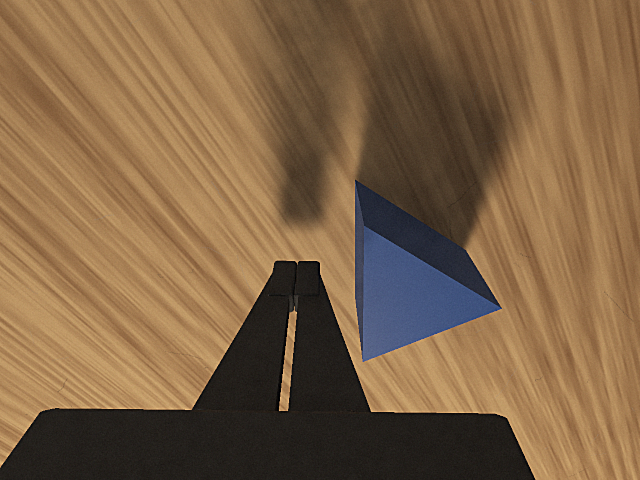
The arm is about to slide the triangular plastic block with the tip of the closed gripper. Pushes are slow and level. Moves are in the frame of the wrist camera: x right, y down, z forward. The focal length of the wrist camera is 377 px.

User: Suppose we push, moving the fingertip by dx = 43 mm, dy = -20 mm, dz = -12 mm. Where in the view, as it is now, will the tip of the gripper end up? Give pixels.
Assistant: (397, 225)

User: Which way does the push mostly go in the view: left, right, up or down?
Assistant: right

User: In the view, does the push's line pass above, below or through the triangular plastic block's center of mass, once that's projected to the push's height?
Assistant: Above it

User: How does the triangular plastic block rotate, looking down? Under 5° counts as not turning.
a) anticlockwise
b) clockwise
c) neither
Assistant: b
